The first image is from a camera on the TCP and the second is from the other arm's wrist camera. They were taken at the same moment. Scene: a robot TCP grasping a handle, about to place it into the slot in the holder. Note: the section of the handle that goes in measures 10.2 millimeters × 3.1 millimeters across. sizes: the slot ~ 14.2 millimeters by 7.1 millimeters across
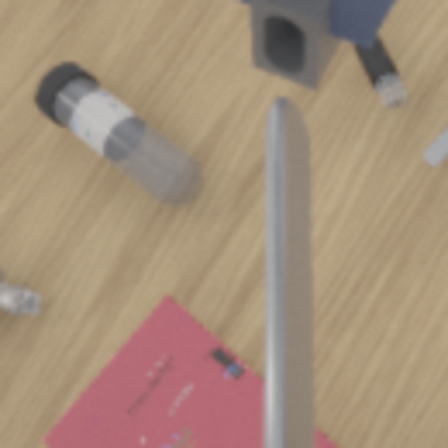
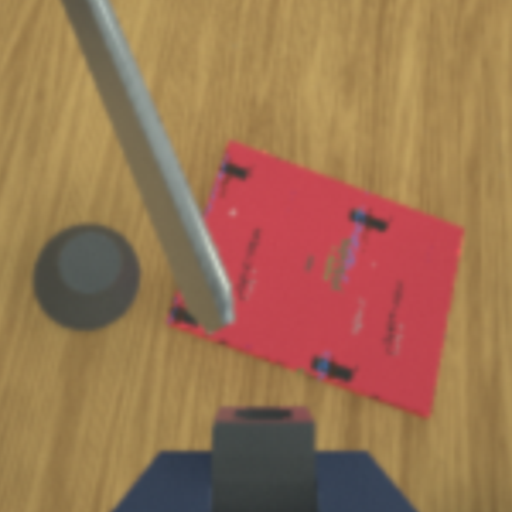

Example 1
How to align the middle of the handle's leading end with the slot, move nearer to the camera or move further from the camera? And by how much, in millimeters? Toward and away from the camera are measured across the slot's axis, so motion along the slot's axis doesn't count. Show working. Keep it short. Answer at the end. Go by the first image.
The first image: leading end at (288, 105), slot at (284, 45)
The second image: leading end at (221, 328), slot at (263, 413)
Let g be the gap along the axis, d the offset away from the first image's camera, and s the offset to the right in the first image
s ≈ 4.8 mm
In the first image it looks 7.3 mm out along the axis: 0.85 g + 0.53 d - 0.01 s = 7.3
In the second image it looks 9.8 mm out along the axis: 1.0 g + 0.09 d + 0.02 s = 9.8
Solving: g = 9.9 mm, d = -2.0 mm
Answer: Further, 2.0 mm
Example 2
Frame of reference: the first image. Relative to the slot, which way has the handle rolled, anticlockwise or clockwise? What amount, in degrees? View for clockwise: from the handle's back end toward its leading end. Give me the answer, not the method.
Anticlockwise, 29°
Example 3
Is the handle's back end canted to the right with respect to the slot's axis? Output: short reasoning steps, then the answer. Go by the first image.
Leading end at (288, 105)
30 mm back along its center line: (289, 299)
If it were straight, that would be at (198, 279)
The difference has a component of 89.7 px to the right
At about 7.41 px/mm, that's 89.7 / 7.41 = 12.1 mm
Its back end leans asin(12.1 / 30) = 24° that way, so its leading end points to the left
Answer: Yes
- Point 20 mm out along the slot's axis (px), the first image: (228, 149)
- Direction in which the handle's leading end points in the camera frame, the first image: [-0.01, -0.92, 0.40]
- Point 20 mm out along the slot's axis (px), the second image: (263, 246)
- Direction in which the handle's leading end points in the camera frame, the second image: [0.41, 0.86, -0.29]
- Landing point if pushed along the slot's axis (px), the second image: (220, 414)
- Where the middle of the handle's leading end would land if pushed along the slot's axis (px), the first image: (315, 54)
